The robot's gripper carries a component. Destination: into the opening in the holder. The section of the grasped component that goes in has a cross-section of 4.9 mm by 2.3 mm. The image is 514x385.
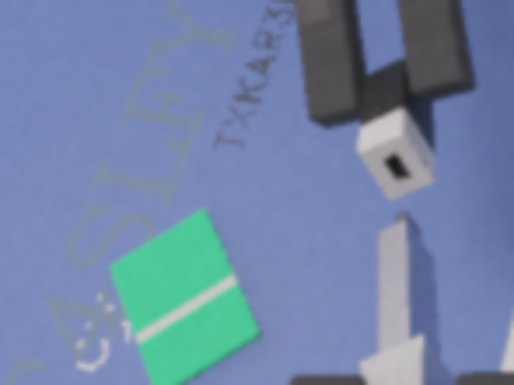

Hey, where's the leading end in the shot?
(406, 221)

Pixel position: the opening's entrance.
(396, 167)

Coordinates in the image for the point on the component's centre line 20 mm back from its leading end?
(409, 314)

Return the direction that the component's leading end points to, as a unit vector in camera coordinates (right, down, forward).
[0.01, -0.44, 0.90]

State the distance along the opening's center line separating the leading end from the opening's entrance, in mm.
9.8

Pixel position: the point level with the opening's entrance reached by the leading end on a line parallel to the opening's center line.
(407, 183)

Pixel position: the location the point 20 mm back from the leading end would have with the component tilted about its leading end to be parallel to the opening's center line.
(405, 311)

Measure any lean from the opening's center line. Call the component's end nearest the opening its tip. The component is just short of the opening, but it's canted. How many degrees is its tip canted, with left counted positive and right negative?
+2°

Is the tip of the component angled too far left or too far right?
Too far left

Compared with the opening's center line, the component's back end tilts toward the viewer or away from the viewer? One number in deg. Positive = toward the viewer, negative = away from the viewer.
-2

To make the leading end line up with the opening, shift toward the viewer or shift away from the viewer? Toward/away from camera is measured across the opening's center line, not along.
toward

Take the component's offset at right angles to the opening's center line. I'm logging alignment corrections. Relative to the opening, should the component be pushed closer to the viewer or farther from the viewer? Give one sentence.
It should be pushed closer to the viewer.

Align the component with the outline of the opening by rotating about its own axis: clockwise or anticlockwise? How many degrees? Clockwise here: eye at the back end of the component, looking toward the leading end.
Hard to tell from this view: probably between 29° clockwise and 4° anticlockwise. A closer look or another angle would help.
